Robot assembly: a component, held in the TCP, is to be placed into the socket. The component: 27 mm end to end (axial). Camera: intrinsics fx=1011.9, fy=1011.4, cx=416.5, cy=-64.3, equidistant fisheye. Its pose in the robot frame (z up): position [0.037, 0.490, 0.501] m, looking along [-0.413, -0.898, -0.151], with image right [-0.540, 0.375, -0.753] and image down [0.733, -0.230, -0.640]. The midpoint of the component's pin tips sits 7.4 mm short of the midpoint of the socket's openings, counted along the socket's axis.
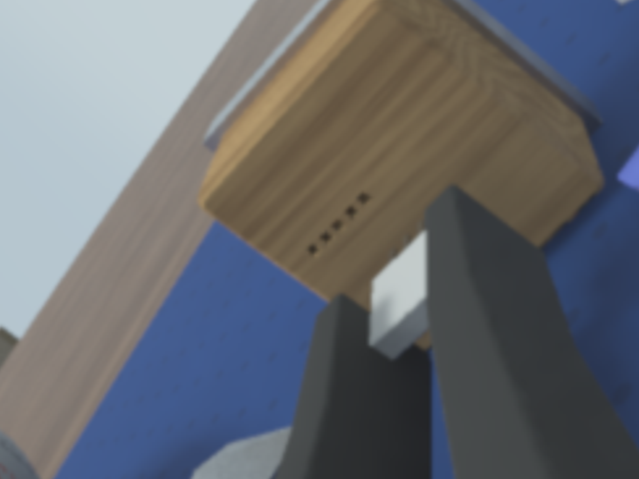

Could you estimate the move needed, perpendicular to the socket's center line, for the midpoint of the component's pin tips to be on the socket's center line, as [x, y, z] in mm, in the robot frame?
[10.6, -7.4, 7.8]

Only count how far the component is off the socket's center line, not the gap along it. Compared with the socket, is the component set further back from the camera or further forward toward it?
Further forward

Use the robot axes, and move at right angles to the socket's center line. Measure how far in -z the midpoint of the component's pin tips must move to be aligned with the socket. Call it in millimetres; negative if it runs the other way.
-8

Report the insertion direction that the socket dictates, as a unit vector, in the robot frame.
[-0.57, -0.82, 0.00]
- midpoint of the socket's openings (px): (338, 225)
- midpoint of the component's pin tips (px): (421, 223)
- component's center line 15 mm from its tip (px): (422, 271)
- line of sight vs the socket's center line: 30 degrees
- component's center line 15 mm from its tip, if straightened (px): (422, 271)
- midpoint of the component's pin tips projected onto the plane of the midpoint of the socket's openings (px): (421, 202)
